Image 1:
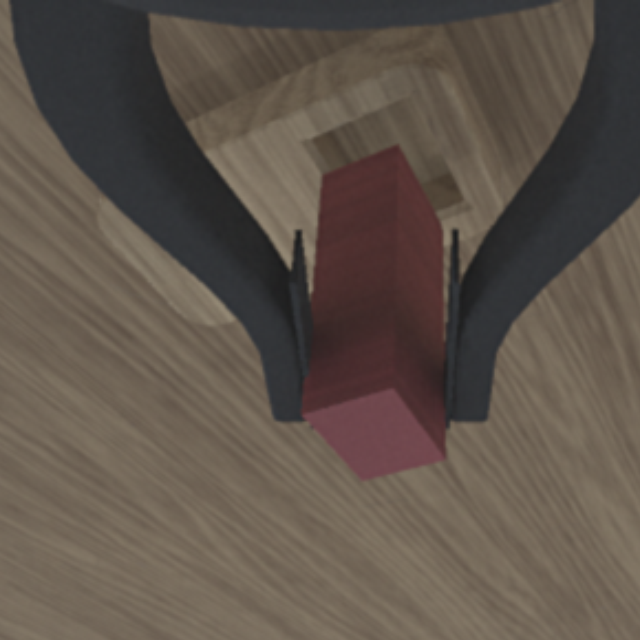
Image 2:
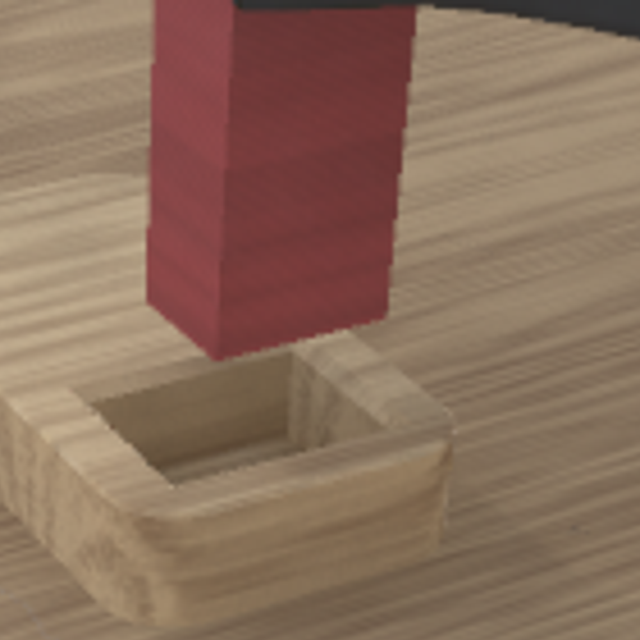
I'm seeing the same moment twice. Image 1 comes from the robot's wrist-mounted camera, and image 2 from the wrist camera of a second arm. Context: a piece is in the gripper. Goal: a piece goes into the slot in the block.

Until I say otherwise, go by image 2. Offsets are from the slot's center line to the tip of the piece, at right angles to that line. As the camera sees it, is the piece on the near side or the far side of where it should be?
the far side
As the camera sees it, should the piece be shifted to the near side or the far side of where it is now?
the near side
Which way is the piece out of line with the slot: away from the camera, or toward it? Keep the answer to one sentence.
It is out of line away from the camera.
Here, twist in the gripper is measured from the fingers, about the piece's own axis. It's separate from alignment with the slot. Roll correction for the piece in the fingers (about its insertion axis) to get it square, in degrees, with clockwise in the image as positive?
25°
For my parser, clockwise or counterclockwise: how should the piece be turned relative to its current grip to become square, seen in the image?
clockwise
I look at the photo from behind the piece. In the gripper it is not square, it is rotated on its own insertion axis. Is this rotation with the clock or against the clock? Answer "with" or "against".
against
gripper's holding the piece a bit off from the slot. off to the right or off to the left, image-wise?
to the right
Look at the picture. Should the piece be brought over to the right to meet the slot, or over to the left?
left
